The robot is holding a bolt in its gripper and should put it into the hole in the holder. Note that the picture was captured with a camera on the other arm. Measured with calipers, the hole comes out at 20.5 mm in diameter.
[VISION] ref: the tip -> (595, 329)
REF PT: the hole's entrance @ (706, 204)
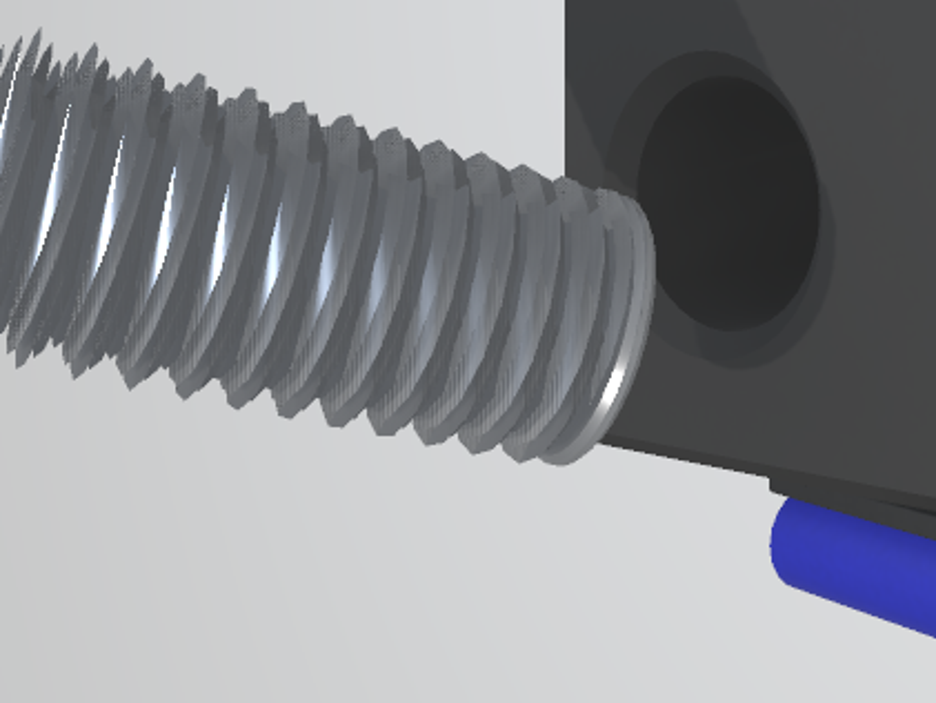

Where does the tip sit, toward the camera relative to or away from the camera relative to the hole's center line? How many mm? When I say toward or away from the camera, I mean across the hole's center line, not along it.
toward, 2.9 mm

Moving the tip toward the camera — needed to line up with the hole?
no

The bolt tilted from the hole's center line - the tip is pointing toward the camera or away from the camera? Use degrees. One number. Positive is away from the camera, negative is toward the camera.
-18

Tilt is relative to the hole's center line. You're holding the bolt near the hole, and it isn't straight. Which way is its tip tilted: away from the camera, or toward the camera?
toward
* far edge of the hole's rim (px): (619, 218)
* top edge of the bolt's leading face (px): (622, 205)
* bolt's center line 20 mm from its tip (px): (316, 264)
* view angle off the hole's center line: 45 degrees
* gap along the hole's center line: 15.1 mm
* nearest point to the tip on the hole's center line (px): (557, 219)
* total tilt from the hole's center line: 27 degrees
